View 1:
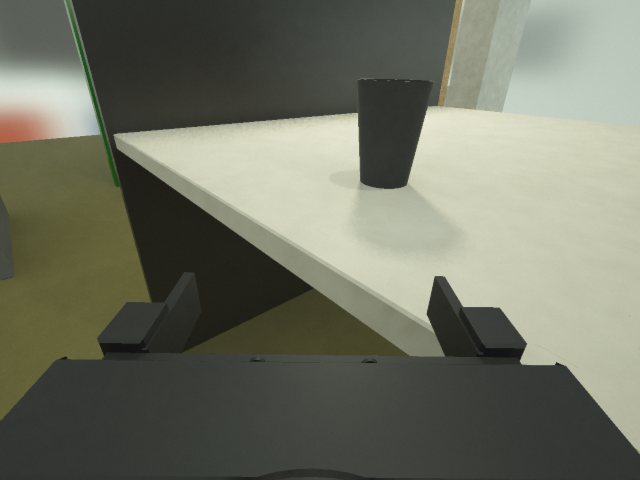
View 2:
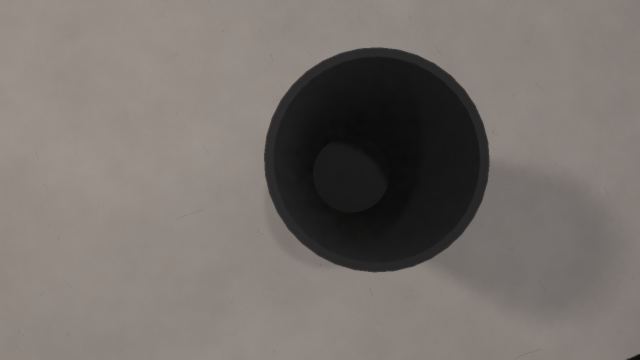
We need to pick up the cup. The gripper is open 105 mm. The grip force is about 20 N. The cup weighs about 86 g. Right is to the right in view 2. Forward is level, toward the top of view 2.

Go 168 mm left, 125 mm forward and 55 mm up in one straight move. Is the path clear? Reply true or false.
true
